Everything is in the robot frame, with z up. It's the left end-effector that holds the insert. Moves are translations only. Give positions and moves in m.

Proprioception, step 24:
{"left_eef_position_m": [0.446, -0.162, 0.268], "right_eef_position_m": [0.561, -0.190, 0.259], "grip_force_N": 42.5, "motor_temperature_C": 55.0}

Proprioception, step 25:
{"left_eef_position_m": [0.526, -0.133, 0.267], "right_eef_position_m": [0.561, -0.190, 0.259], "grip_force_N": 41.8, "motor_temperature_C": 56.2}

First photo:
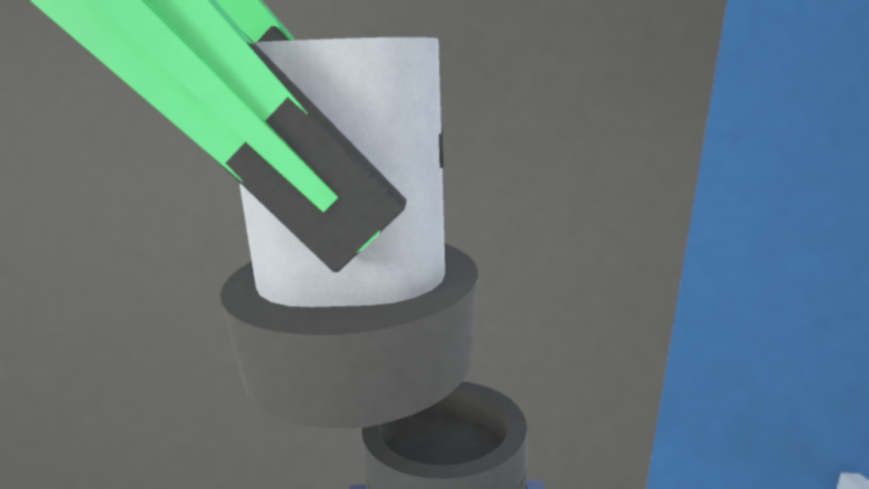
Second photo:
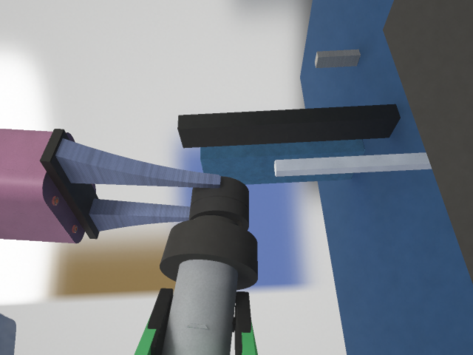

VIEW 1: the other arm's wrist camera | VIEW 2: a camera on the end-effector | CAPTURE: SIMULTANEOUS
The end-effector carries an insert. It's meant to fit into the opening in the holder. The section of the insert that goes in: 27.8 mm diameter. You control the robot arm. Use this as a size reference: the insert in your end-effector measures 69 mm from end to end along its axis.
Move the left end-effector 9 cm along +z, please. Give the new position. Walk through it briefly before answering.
Now at [0.526, -0.133, 0.267]
Move by [0.000, 0.000, 0.090]
x: 0.526 + 0.000 = 0.526
y: -0.133 + 0.000 = -0.133
z: 0.267 + 0.090 = 0.357
So: [0.526, -0.133, 0.357]
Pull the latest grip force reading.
41.8 N
